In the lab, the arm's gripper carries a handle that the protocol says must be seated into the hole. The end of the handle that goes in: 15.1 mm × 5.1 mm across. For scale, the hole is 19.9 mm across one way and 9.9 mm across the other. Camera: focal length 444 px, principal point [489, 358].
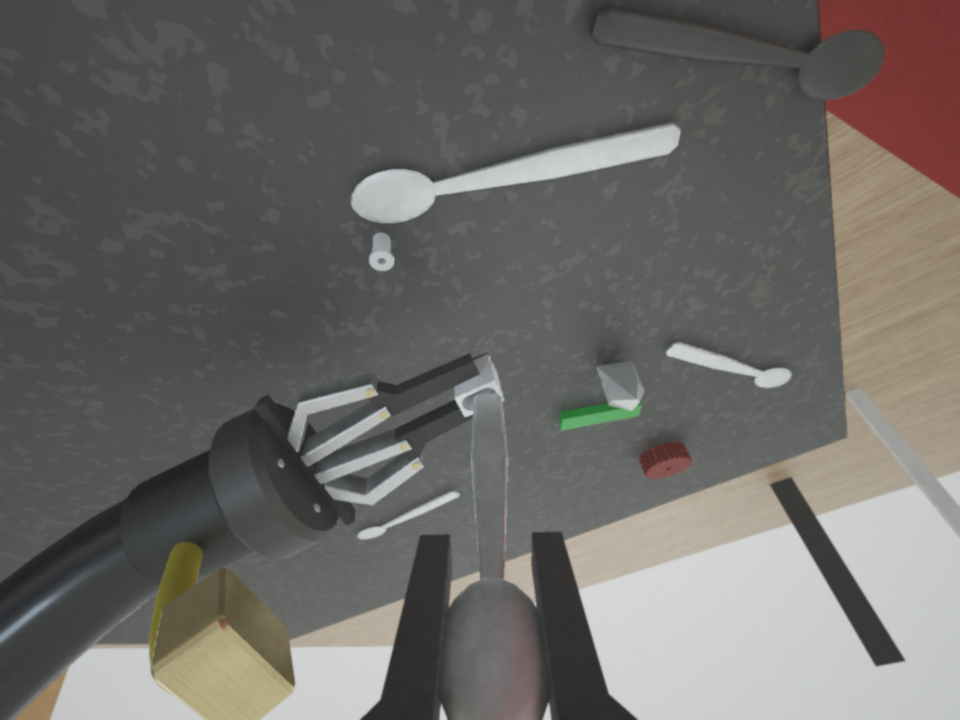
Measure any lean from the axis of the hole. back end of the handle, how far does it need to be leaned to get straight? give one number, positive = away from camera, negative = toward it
+4°
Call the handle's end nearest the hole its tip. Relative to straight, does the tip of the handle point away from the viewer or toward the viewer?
away
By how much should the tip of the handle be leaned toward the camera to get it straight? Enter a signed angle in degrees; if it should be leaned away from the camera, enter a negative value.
4°
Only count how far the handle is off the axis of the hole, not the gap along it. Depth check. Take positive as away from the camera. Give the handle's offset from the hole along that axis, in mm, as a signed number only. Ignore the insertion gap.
-2
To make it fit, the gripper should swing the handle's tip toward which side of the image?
Left
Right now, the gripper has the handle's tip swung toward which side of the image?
Right
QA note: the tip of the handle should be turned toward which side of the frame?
Left
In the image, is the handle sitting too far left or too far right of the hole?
Right
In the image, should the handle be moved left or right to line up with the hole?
Left
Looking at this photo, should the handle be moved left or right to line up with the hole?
It should be moved left.
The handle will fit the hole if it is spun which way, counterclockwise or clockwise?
counterclockwise
